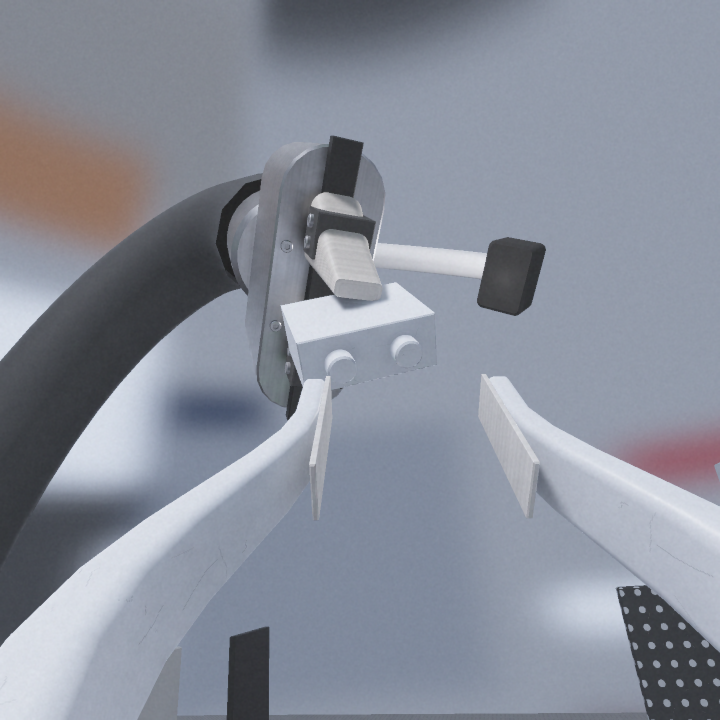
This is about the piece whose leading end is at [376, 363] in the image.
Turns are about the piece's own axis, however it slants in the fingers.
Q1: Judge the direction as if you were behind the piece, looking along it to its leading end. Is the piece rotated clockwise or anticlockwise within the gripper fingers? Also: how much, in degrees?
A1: Clockwise, 19 degrees
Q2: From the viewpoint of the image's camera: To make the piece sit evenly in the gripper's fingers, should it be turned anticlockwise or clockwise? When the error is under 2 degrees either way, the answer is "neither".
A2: Clockwise
